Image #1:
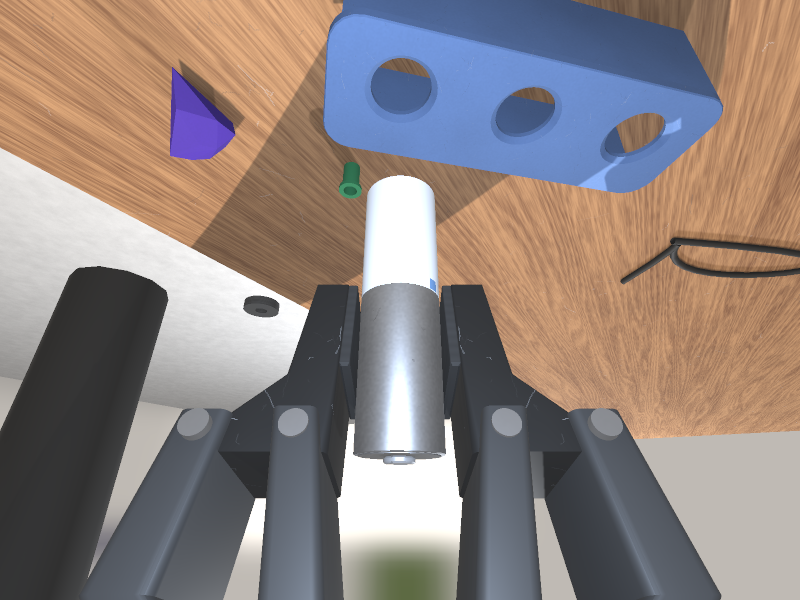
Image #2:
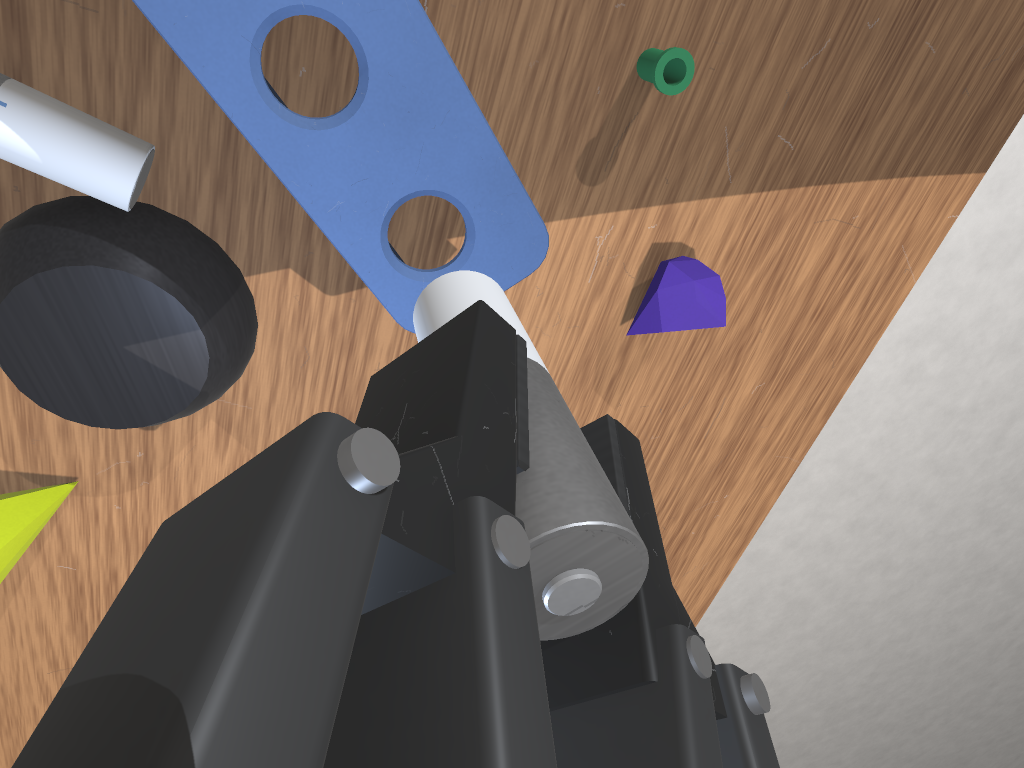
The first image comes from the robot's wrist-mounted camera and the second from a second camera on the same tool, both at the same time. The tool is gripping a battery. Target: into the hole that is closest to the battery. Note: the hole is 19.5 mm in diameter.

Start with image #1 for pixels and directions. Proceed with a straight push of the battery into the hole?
Yes. It's lined up and straight, so slide it straight in.
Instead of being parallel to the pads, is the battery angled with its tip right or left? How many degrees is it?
0°
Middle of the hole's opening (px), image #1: x=401, y=92
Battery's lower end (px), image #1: x=400, y=199
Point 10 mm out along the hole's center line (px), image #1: x=401, y=113
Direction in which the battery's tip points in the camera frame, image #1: [0.00, -0.90, 0.44]
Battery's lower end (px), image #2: x=461, y=315
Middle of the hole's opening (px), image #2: x=428, y=237
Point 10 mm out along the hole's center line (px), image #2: x=434, y=252
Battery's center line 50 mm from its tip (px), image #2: x=532, y=492
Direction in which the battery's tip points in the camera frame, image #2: [-0.24, -0.53, 0.81]
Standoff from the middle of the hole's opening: 43.1 mm
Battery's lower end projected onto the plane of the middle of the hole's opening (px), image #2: x=430, y=236
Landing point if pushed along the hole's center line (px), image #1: x=401, y=93
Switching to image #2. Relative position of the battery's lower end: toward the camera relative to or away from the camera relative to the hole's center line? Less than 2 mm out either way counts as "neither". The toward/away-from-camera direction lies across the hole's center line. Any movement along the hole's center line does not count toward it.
neither
